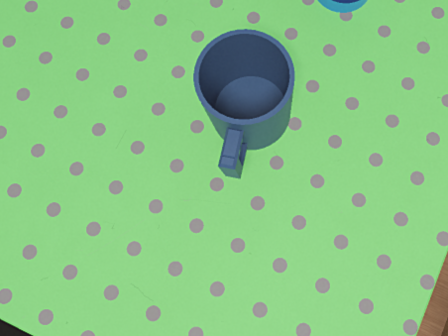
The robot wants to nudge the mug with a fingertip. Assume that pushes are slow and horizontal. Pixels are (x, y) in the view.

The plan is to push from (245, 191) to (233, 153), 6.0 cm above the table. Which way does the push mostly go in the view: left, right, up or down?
up

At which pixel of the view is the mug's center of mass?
(246, 105)

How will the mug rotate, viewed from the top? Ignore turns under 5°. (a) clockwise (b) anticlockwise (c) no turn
a
